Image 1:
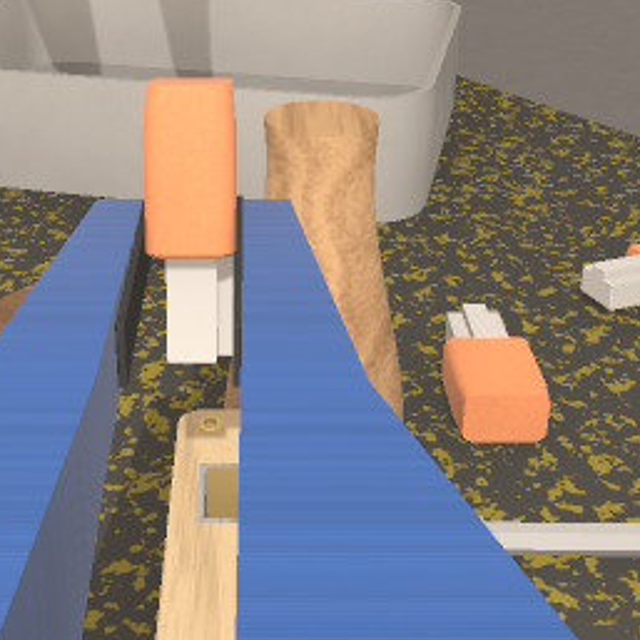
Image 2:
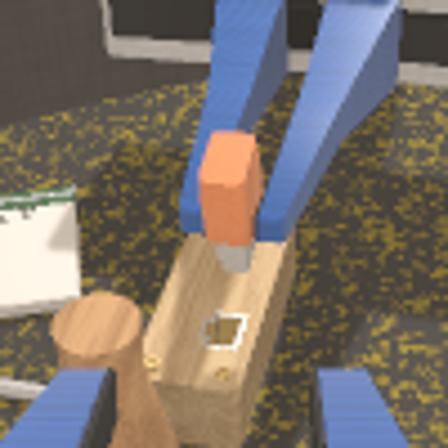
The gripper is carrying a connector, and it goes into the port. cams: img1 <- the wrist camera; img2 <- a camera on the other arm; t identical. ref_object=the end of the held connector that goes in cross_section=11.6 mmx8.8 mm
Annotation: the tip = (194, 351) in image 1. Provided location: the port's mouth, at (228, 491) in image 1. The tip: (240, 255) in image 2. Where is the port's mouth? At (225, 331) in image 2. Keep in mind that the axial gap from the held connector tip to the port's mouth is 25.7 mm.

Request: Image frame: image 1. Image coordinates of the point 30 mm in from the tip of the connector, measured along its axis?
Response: (191, 136)

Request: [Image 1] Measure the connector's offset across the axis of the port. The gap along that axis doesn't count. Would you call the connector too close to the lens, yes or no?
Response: Yes

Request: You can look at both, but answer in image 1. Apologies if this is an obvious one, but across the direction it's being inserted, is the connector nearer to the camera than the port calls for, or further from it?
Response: nearer

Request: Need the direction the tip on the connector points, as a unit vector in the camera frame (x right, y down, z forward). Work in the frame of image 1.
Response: [0.00, 0.98, 0.19]

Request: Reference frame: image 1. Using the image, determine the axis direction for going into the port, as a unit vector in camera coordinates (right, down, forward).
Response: [0.00, 0.91, 0.41]

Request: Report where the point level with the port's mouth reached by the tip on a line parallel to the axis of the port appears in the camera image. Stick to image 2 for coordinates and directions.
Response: (243, 328)

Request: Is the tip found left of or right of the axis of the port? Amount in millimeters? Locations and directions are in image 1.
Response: Left, 4.6 mm

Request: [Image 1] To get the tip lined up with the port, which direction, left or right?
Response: Right

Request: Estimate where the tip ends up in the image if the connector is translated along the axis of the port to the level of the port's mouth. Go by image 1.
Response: (197, 500)

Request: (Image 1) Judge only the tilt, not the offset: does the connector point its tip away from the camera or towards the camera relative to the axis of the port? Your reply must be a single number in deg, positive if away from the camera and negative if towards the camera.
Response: -13

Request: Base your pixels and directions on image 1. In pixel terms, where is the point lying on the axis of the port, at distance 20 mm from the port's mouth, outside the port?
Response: (227, 378)

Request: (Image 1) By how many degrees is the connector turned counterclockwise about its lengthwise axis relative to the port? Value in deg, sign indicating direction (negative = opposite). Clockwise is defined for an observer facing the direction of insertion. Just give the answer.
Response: 0

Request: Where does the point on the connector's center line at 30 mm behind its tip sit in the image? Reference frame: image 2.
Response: (230, 178)

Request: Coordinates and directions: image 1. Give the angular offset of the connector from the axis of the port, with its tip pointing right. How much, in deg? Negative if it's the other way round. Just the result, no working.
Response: 0
